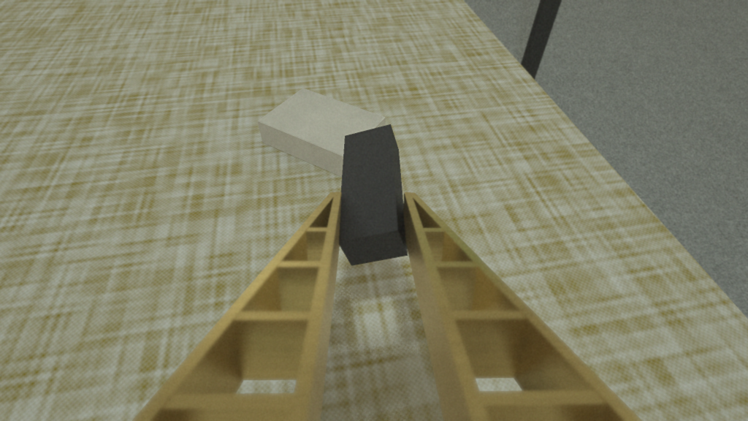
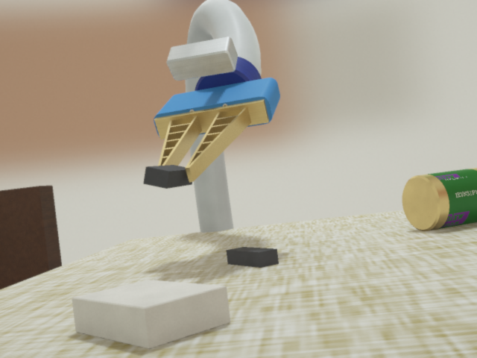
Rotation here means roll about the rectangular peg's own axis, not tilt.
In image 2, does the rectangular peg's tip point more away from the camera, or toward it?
Toward
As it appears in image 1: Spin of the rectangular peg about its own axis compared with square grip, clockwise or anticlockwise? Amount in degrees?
18° anticlockwise
